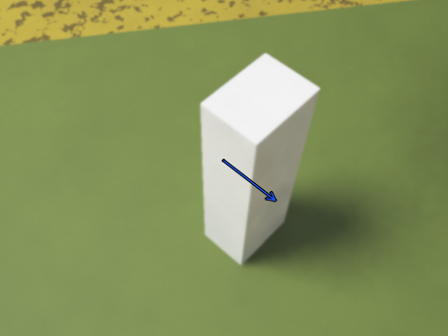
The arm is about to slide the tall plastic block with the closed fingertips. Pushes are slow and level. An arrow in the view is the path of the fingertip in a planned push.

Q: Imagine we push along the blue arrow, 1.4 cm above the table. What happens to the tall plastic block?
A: It slides, and turns clockwise by about 55° (seen from above).
